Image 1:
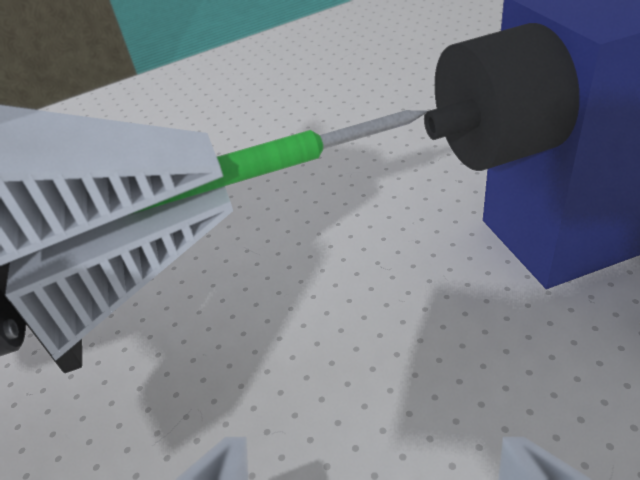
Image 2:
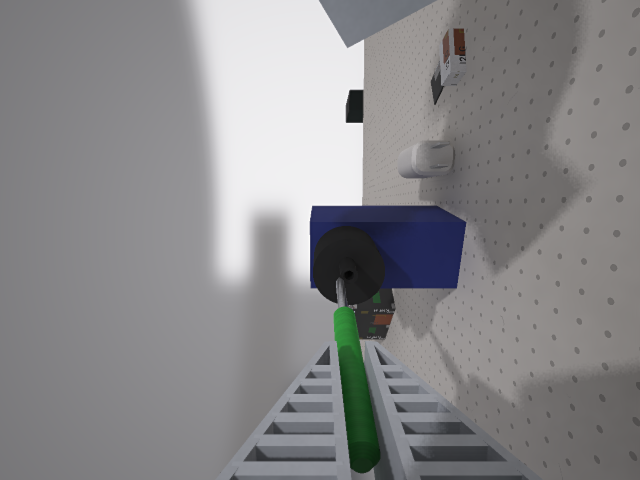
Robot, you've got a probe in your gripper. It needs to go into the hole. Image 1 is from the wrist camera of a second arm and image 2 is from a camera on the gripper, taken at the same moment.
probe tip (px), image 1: (426, 111)
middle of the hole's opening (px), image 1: (430, 125)
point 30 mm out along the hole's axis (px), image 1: (335, 154)
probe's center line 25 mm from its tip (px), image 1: (346, 135)
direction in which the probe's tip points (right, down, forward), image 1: [0.94, -0.30, 0.16]
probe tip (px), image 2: (339, 277)
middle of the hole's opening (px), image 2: (349, 275)
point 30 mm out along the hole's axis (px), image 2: (356, 307)
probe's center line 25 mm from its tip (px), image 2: (342, 303)
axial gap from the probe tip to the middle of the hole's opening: 0.1 cm
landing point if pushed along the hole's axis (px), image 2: (339, 276)
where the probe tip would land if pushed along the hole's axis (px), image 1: (430, 110)

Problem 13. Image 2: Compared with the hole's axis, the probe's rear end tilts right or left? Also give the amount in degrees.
0°
